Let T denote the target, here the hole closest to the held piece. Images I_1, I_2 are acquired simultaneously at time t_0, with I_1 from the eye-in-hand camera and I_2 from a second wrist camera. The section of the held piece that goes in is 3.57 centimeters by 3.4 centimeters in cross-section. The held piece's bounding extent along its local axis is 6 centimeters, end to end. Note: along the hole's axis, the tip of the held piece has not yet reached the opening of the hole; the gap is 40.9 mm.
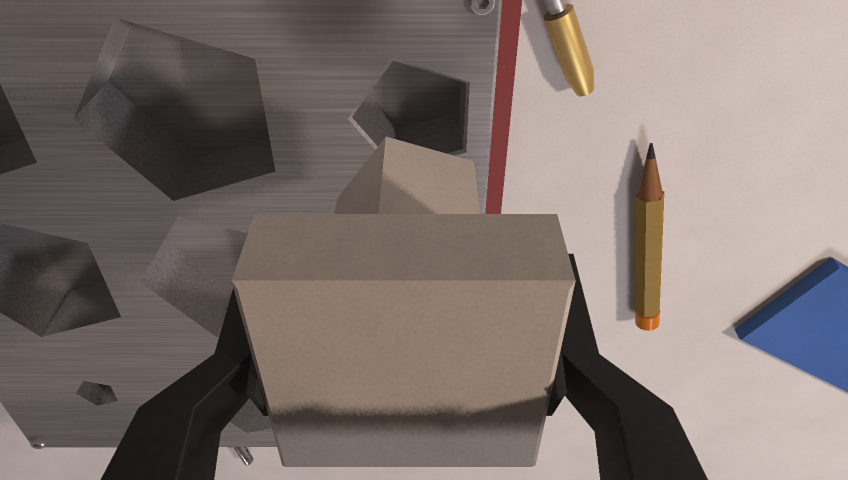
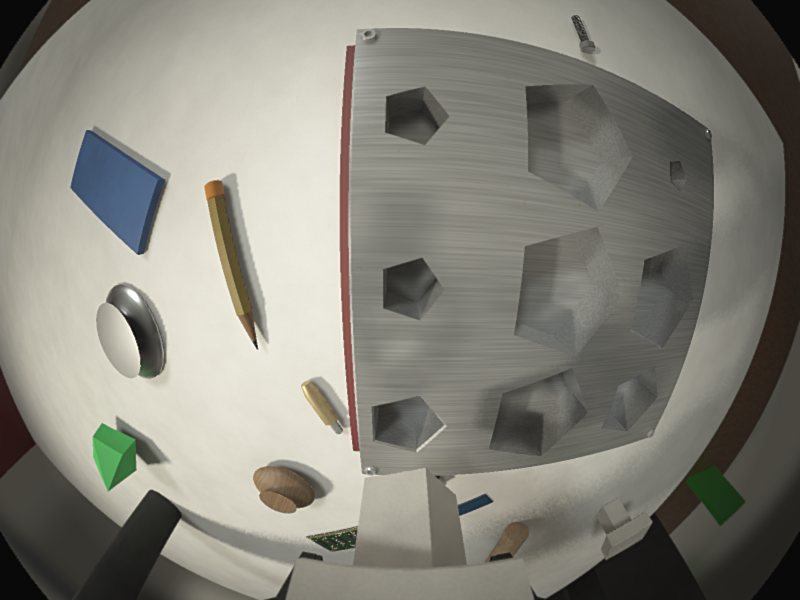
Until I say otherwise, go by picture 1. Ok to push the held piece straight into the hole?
Yes. It's lined up and straight, so guide it straight in.
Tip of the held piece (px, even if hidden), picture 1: (411, 195)
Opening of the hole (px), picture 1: (414, 118)
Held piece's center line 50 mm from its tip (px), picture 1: (407, 348)
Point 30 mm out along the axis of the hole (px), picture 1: (412, 172)
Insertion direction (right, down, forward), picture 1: [0.00, -0.64, 0.77]
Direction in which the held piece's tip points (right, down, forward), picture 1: [0.00, -0.64, 0.77]
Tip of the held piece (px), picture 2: (406, 493)
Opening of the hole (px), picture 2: (406, 426)
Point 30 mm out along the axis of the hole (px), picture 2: (406, 472)
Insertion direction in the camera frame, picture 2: [0.01, -0.28, 0.96]
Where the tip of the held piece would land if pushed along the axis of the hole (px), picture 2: (406, 426)
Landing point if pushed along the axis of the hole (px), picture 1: (413, 118)
